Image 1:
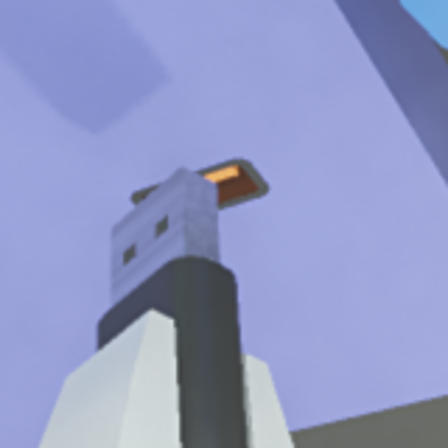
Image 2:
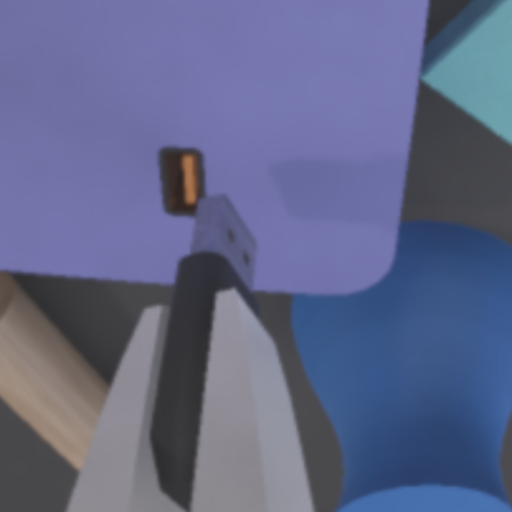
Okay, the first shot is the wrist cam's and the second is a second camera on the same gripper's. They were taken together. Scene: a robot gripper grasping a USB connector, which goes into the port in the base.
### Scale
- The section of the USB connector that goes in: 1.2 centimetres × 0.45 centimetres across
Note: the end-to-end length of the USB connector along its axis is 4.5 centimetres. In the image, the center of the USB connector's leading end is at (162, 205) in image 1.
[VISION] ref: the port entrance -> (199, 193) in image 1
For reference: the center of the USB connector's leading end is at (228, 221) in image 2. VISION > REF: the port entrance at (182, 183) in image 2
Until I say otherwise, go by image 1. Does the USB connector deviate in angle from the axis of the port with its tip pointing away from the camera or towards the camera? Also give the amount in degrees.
away, 2°
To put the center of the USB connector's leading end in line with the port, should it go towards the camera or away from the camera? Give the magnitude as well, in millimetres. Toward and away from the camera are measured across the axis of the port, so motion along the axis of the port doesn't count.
away, 7.2 mm
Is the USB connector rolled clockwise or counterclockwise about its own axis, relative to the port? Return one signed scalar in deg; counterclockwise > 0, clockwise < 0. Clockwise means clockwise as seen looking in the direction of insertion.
23
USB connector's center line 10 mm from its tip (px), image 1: (164, 284)
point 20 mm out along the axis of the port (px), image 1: (196, 350)
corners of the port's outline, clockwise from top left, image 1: (138, 197), (240, 163), (261, 190), (161, 222)
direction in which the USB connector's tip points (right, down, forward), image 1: [-0.03, -0.79, 0.61]
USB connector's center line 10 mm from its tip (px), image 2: (221, 273)
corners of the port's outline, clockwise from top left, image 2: (164, 151), (196, 153), (200, 212), (170, 210)
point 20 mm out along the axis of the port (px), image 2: (161, 279)
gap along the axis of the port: 7.3 mm
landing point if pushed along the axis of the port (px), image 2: (234, 187)
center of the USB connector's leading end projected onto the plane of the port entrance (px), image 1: (165, 149)
